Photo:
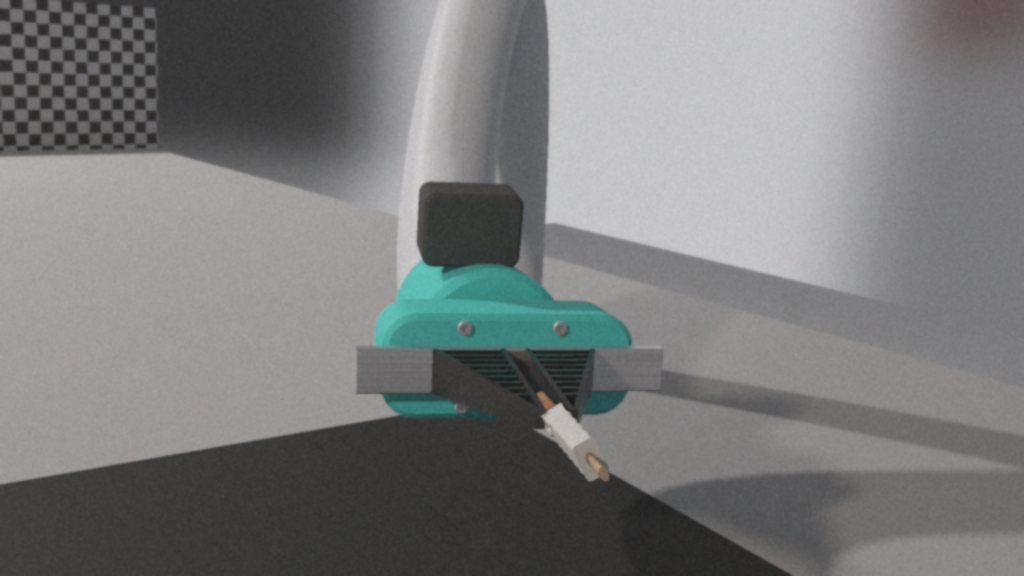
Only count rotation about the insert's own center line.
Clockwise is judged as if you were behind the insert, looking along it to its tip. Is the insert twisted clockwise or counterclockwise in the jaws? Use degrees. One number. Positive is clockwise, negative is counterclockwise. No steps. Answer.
30
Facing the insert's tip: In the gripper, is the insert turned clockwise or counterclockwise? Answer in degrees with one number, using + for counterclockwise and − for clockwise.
30
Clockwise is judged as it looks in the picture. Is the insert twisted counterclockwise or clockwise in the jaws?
counterclockwise
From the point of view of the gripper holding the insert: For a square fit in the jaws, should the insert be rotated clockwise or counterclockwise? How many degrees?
counterclockwise, 30°
